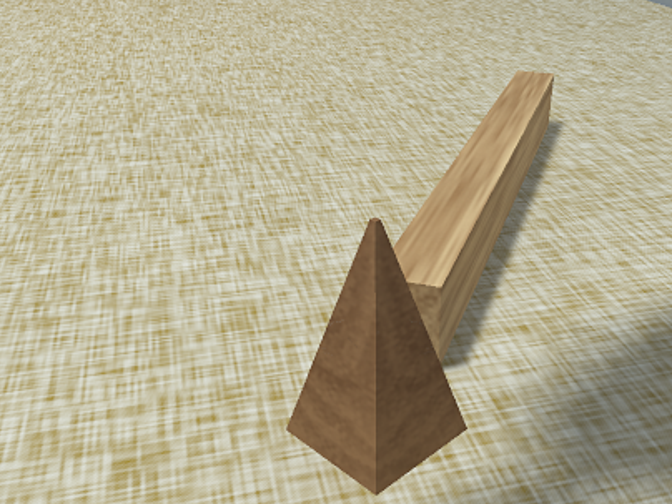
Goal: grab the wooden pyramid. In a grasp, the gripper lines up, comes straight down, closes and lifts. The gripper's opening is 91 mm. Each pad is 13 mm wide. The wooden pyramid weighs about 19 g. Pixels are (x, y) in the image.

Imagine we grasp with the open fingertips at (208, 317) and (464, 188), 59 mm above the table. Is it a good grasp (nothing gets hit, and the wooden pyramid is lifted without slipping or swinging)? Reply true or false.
true
